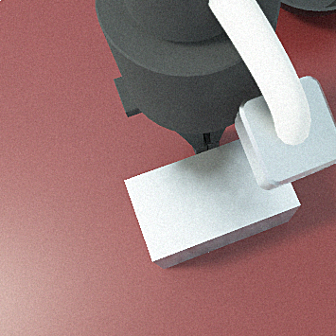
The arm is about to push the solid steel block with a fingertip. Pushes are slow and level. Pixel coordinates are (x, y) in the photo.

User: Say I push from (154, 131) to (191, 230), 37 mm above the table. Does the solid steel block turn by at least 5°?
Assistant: Yes
